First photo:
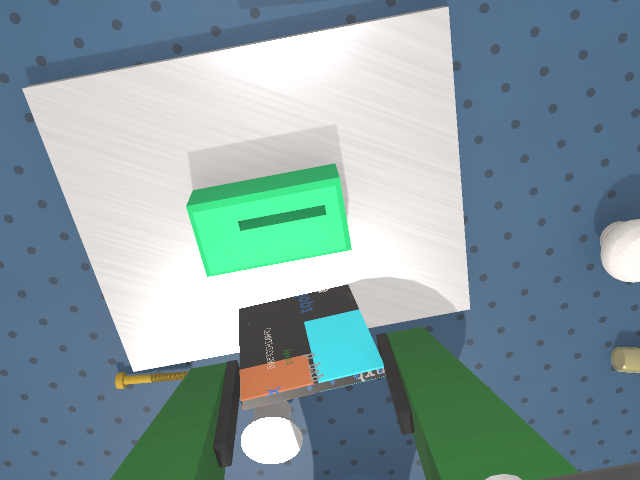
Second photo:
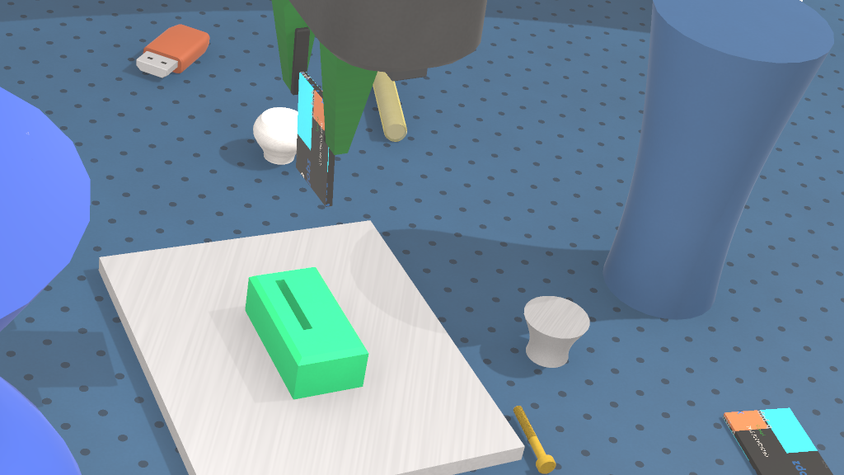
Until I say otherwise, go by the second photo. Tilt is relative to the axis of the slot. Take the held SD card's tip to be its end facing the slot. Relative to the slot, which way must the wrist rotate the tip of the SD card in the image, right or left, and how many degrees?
Left, 5 degrees
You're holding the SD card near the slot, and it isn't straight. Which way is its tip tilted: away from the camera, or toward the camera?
toward
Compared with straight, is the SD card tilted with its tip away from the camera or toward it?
It's tilted with its tip toward the camera.
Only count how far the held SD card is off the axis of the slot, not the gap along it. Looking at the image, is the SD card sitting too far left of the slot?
No
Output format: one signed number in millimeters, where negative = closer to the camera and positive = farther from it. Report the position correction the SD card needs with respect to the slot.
-2.7
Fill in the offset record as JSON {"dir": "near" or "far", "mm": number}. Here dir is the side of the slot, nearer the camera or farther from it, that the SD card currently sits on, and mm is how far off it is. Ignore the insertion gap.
{"dir": "far", "mm": 2.7}
